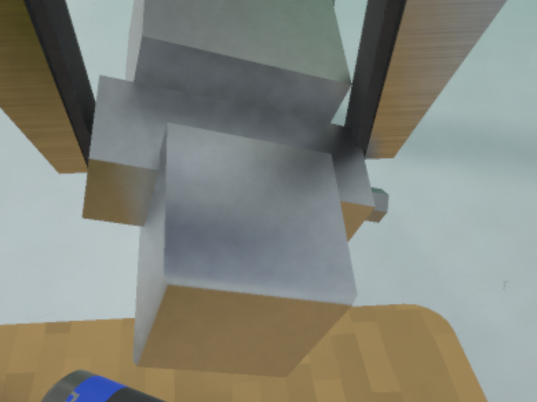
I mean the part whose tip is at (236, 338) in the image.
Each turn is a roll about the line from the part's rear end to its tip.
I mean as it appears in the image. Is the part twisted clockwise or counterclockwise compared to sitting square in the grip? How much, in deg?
18 degrees clockwise
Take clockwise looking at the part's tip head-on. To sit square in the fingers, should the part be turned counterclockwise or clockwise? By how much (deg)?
18 degrees counterclockwise
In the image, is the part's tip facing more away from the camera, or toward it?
Toward
